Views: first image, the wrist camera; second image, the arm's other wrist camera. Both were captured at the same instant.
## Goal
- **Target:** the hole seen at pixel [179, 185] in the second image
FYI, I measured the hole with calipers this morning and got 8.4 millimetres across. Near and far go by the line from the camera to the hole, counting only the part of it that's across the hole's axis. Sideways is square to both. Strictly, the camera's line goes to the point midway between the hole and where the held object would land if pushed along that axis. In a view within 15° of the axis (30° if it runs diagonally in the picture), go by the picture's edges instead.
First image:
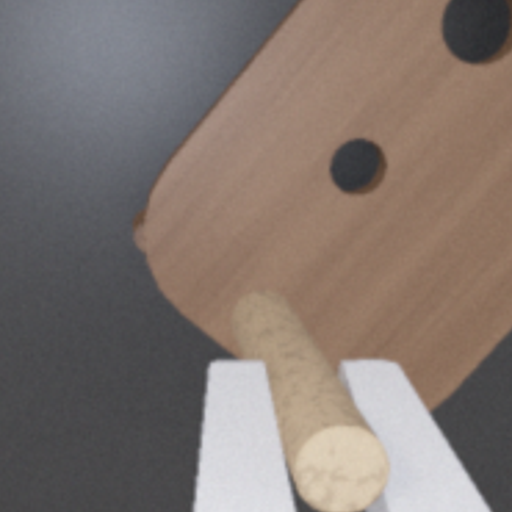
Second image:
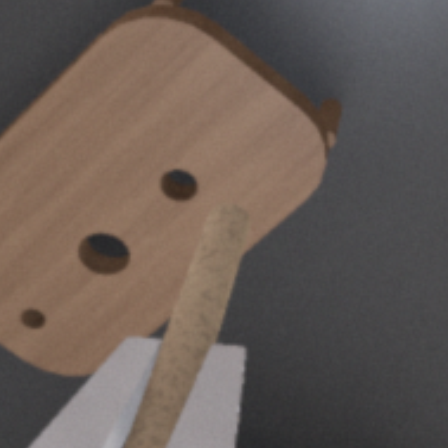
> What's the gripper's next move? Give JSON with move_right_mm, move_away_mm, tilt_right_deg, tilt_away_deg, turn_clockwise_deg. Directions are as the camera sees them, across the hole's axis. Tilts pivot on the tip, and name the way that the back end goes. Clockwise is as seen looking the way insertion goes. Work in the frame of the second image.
{"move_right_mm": -11.8, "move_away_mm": 20.3, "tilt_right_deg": 0, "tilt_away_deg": 0, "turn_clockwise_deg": 0}

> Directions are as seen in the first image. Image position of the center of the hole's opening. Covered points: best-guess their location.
(358, 167)

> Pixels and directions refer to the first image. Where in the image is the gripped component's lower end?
(262, 320)

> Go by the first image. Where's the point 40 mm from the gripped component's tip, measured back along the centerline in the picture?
(322, 432)

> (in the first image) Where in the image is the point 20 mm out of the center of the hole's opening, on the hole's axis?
(392, 186)

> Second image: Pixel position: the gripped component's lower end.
(230, 219)

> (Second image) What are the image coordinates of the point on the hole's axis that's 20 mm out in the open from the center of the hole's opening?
(148, 258)

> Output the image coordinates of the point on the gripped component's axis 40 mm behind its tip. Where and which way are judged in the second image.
(161, 425)

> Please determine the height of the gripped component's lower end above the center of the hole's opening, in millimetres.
25.5 mm

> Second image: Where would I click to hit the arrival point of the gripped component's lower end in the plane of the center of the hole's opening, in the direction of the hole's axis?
(260, 129)

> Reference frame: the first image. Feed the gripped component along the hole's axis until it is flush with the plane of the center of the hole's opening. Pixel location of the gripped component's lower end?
(239, 276)
